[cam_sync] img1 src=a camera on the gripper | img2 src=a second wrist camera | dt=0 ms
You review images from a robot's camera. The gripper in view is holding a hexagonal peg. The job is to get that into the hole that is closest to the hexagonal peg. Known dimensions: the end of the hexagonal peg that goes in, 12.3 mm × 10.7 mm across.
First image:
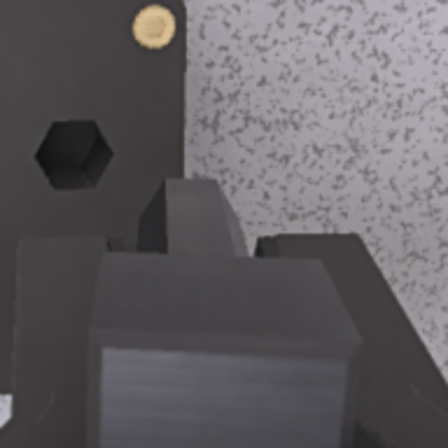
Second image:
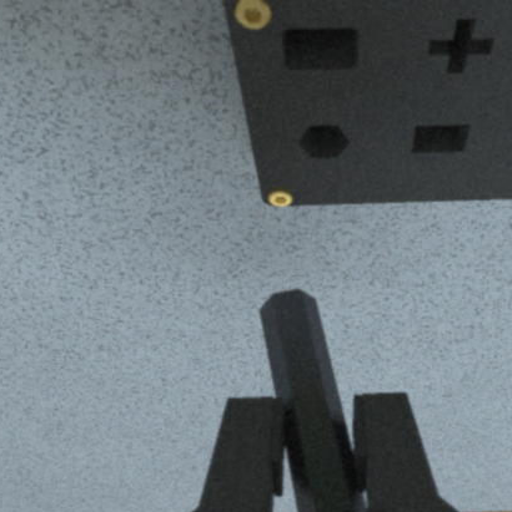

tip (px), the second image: (286, 300)
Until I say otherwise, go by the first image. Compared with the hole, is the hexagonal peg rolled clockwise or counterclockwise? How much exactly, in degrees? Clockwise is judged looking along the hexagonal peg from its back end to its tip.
clockwise, 2°
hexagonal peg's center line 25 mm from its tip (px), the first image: (195, 277)
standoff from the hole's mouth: 45 mm
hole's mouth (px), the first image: (73, 155)
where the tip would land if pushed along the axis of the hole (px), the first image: (129, 154)
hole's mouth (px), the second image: (324, 142)
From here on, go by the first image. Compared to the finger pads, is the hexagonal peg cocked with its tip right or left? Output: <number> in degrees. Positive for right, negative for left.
+11
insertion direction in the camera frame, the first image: [-0.01, -0.28, 0.96]
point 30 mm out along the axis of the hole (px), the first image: (99, 195)
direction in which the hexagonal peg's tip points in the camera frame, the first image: [0.18, -0.28, 0.94]
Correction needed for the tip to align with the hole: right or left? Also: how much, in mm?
left, 9 mm
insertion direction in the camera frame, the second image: [-0.05, -0.88, 0.46]
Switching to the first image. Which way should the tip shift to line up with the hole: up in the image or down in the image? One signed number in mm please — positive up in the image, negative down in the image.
0
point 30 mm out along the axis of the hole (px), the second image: (327, 242)
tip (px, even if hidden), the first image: (188, 219)
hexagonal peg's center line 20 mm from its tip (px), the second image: (305, 388)
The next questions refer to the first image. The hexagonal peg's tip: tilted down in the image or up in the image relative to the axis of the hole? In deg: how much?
0°
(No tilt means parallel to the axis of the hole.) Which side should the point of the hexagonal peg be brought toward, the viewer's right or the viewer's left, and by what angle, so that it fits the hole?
The viewer's left, 11°
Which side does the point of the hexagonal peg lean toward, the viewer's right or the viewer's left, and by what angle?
The viewer's right, 11°
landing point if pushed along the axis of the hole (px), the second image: (287, 142)
